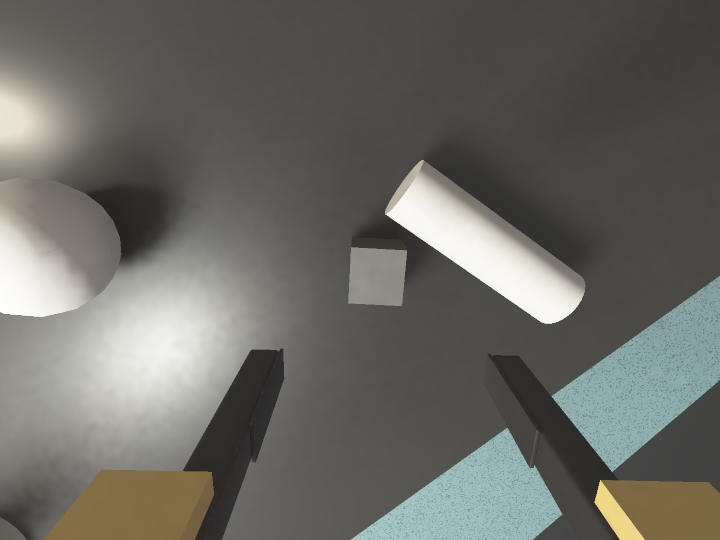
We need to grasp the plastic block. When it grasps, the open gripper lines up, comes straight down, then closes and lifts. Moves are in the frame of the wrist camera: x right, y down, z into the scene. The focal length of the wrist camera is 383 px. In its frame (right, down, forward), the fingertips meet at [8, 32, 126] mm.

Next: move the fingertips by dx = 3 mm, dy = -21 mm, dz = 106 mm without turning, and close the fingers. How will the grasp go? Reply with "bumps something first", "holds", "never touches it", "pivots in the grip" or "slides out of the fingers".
holds

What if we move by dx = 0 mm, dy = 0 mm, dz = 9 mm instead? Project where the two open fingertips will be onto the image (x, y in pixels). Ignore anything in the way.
[289, 357] and [476, 361]

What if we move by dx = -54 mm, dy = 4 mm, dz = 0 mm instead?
[118, 375] and [320, 379]

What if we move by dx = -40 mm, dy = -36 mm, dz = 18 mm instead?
[185, 255] and [361, 260]

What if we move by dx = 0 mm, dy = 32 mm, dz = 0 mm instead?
[283, 461] and [484, 465]

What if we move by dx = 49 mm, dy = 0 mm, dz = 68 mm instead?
[408, 330] and [538, 333]

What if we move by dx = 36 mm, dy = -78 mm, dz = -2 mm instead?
[394, 121] and [599, 127]

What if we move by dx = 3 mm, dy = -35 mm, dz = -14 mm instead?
[285, 254] and [512, 260]
